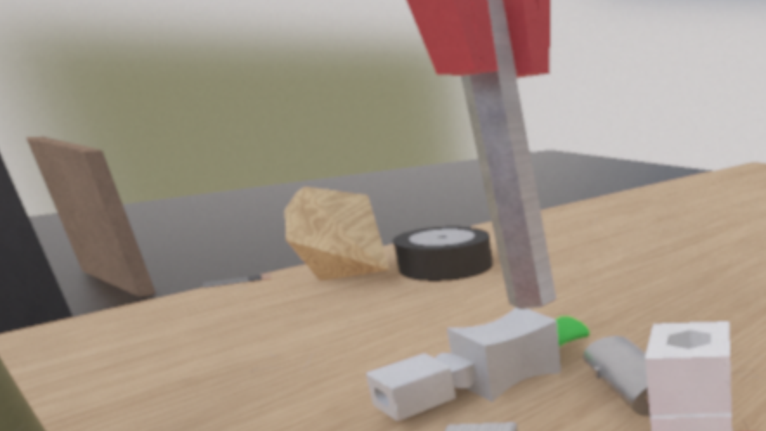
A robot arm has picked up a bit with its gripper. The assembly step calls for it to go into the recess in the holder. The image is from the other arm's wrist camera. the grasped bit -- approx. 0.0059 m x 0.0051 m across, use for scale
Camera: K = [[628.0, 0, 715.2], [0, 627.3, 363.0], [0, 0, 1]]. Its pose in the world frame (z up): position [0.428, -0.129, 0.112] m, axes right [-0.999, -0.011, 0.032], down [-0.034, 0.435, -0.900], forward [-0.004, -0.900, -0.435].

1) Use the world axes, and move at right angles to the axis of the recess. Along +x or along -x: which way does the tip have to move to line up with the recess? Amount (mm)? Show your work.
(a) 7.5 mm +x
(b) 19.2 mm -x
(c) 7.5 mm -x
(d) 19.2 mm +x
Move right ≈ 19.2 mm, along [-0.98, -0.20, 0.06]
Move to the far side ≈ -2.1 mm, along [0.20, -0.98, -0.02]
x: 19.2 × -0.98 + -2.1 × 0.2 = -19.2 mm
Answer: b

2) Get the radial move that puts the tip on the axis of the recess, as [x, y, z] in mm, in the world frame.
[-19.2, -1.8, 1.2]

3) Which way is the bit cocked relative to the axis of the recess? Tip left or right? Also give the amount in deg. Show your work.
Tip at (533, 303)
20 mm back along its center line: (500, 135)
If it were straight, that would be at (505, 135)
The difference has a component of 6.4 px left
At about 9.16 px/mm, that's 6.4 / 9.16 = 0.7 mm
Its back end leans asin(0.7 / 20) = 2° that way, so its tip points right
Answer: 2° right

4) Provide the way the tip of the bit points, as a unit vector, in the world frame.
[-0.11, 0.07, -0.99]

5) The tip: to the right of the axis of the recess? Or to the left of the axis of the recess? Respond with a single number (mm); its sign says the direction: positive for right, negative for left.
-19.2

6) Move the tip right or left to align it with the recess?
right

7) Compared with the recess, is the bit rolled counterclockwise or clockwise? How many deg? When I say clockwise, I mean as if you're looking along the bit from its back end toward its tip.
21° clockwise

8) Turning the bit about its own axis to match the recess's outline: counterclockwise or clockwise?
counterclockwise

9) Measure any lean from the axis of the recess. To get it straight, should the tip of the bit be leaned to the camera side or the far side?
Lean it 4° to the far side.

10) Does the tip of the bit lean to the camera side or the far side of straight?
It leans to the camera side, by 4°.
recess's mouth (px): (689, 339)
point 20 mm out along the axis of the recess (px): (680, 183)
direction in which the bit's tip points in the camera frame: [0.08, 0.92, 0.37]
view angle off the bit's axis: 76°
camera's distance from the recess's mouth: 8.3 cm

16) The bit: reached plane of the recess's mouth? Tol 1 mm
no
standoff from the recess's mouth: 6.1 mm
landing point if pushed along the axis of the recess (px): (540, 348)
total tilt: 4°
